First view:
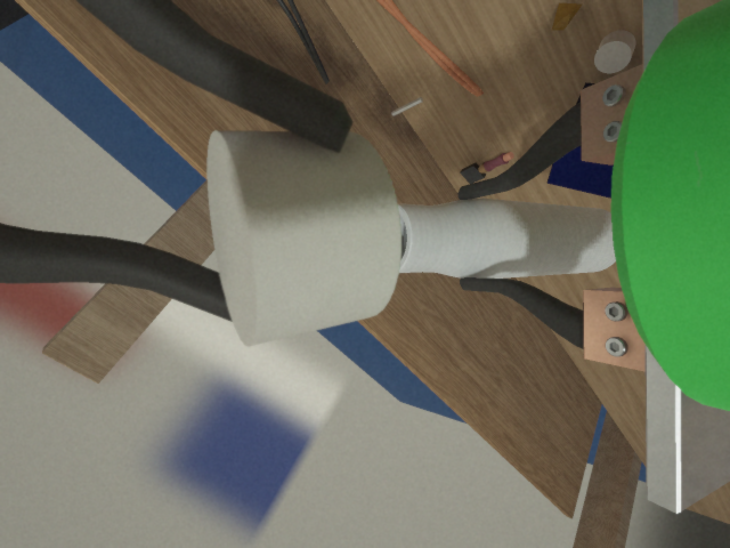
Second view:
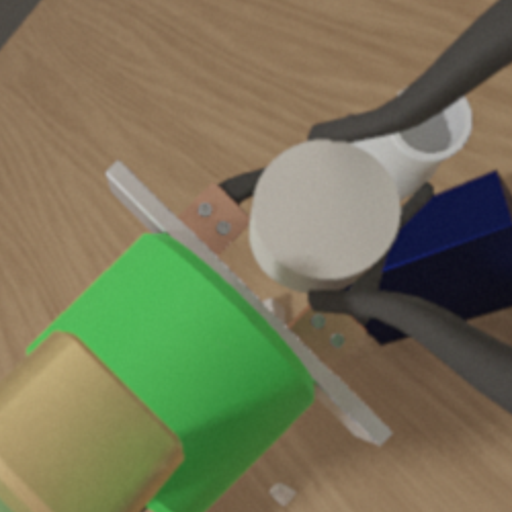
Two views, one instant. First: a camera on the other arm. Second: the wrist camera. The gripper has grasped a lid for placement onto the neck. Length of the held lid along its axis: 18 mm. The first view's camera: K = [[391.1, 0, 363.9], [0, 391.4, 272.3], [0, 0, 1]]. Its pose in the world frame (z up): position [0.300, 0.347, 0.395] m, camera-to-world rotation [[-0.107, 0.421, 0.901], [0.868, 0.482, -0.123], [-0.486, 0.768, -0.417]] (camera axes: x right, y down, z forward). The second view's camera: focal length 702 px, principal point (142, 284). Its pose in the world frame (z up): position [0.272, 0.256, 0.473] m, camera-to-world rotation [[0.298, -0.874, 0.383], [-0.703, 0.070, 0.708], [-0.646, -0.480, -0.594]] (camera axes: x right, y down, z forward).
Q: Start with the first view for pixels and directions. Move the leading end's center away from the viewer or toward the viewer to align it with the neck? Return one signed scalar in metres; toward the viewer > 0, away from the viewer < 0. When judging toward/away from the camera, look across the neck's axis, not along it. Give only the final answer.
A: -0.0534

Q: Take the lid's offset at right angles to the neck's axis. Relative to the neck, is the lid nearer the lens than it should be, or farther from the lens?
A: Nearer

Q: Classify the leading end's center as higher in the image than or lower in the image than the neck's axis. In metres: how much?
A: 0.0020 m higher

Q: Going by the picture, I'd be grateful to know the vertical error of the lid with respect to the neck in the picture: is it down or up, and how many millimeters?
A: Up, 2.0 mm

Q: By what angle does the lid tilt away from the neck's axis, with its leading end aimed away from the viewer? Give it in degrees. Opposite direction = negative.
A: -3

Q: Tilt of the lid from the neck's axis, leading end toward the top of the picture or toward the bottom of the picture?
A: up

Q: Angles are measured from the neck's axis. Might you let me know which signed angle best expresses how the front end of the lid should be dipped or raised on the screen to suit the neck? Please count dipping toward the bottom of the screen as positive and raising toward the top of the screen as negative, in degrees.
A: +7°
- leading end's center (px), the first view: (351, 228)
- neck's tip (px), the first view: (389, 238)
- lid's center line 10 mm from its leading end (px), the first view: (287, 235)
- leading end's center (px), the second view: (313, 231)
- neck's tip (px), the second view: (430, 120)
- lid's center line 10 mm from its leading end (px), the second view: (319, 219)
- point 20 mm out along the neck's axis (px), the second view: (458, 97)
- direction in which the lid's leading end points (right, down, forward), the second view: [0.11, 0.17, 0.98]
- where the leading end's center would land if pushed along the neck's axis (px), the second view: (285, 251)
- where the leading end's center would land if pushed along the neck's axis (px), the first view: (537, 232)

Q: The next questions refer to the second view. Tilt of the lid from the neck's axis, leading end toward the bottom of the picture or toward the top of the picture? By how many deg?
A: 7 degrees down

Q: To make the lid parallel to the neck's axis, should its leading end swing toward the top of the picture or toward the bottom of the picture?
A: up

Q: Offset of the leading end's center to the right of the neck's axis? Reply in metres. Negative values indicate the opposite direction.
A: -0.0396

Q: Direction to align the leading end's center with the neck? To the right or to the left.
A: right
